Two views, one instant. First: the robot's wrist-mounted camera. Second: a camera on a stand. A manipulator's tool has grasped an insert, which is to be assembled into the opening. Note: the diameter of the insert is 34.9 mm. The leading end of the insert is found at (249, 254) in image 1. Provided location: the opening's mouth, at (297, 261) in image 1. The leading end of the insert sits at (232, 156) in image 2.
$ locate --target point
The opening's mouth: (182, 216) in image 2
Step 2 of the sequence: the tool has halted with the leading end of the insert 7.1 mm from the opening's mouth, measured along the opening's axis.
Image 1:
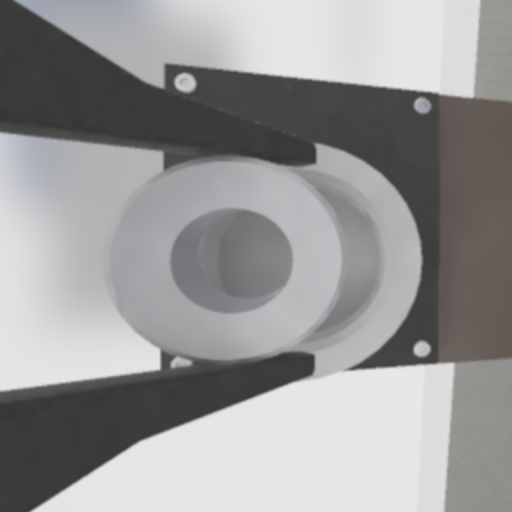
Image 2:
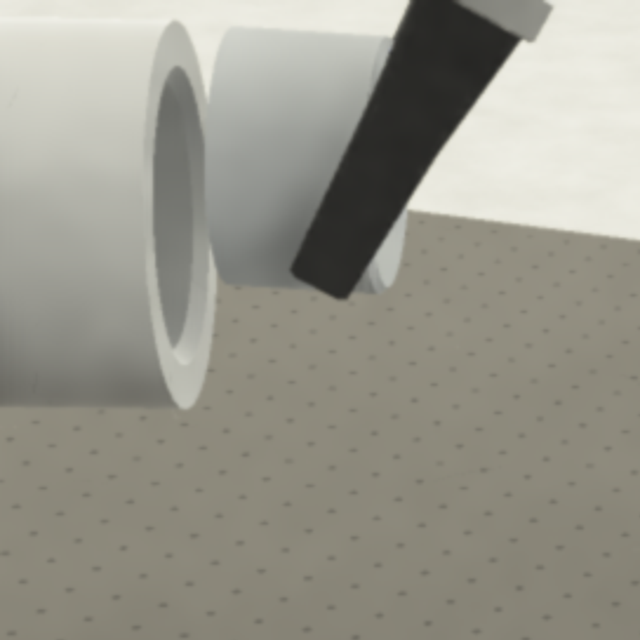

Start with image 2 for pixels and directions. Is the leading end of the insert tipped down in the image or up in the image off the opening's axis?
up
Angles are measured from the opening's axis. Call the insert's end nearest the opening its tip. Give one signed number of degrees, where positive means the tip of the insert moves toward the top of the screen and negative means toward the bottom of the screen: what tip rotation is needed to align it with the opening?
-3
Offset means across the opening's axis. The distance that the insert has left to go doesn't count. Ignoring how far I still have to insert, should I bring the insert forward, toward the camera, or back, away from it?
I should bring it back.
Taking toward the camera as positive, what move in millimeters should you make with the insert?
-1 mm
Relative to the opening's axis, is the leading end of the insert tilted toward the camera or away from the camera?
away
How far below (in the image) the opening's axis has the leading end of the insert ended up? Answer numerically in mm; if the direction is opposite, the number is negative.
-8
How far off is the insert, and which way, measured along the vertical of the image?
8 mm toward the top
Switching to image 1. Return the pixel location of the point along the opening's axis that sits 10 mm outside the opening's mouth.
(293, 261)
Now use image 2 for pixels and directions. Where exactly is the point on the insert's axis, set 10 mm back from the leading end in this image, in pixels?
(306, 160)
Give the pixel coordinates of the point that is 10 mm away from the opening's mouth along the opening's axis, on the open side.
(256, 217)
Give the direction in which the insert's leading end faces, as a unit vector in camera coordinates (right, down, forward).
[-1.00, -0.06, -0.05]
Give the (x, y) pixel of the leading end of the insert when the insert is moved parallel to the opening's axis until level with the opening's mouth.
(179, 155)
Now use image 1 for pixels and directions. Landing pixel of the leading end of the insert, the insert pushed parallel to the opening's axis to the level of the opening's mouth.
(254, 254)
